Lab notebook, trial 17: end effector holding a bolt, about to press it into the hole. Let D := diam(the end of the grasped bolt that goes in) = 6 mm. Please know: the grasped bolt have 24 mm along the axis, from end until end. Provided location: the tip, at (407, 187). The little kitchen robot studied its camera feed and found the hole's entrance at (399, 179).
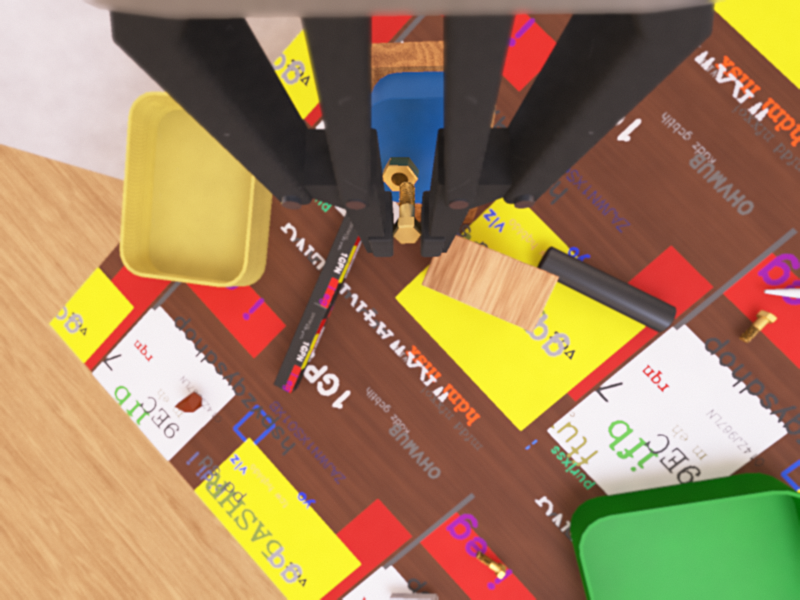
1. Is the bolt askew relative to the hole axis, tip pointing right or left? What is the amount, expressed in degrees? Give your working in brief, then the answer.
Tip at (407, 187)
20 mm back along its center line: (407, 227)
If it were straight, that would be at (400, 226)
The difference has a component of 6.4 px right
At about 2.83 px/mm, that's 6.4 / 2.83 = 2.3 mm
Its tail end leans asin(2.3 / 20) = 7° that way, so its tip points left
Answer: 7 degrees left
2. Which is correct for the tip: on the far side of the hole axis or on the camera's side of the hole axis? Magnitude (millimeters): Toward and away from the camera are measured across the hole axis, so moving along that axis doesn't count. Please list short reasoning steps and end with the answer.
Tip at (407, 187), hole at (399, 179)
Gap along the axis ≈ 5.5 mm
Pushed straight in, it lands at (408, 177)
Its miss has a component of 3.6 px towards the camera
Scale that way ≈ 2.02 px/mm
Offset = 3.6 / 2.02 = 1.8 mm
Answer: 1.8 mm to the camera's side
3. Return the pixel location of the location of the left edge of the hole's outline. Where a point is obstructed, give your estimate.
(391, 177)
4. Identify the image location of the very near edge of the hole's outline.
(400, 172)
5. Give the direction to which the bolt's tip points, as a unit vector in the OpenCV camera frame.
[0.01, -0.86, 0.51]
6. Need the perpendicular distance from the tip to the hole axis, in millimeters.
3.8
